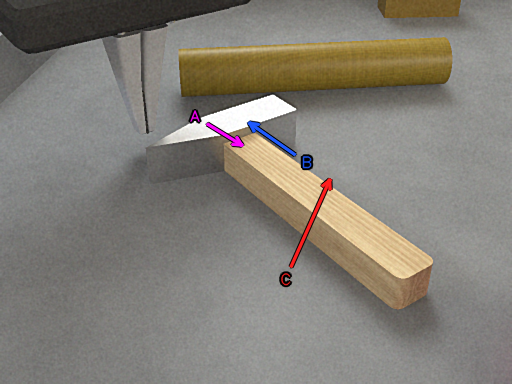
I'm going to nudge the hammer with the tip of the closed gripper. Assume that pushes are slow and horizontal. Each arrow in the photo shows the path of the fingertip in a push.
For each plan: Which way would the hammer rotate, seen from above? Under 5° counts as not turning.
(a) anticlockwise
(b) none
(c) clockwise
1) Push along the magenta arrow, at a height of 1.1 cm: b
